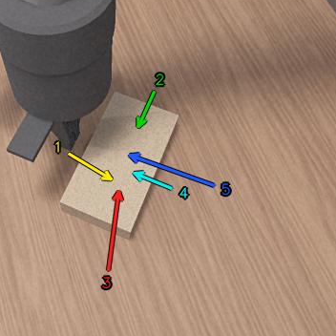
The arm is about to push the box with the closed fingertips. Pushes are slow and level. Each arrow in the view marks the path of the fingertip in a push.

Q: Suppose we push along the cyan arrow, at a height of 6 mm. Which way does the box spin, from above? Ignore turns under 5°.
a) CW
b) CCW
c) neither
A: c
